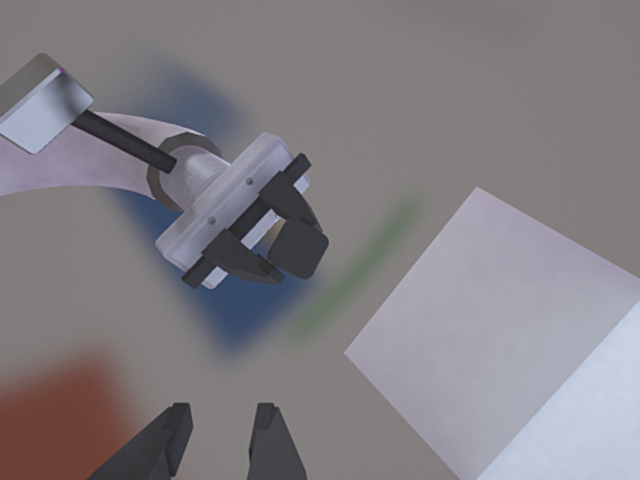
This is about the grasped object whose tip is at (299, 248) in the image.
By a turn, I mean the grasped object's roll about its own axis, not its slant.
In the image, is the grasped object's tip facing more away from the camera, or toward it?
Toward
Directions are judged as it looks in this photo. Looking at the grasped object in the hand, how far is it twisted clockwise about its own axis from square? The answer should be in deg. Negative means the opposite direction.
-13
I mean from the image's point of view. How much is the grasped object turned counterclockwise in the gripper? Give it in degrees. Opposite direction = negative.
13
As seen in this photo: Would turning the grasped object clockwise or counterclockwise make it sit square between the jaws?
Clockwise
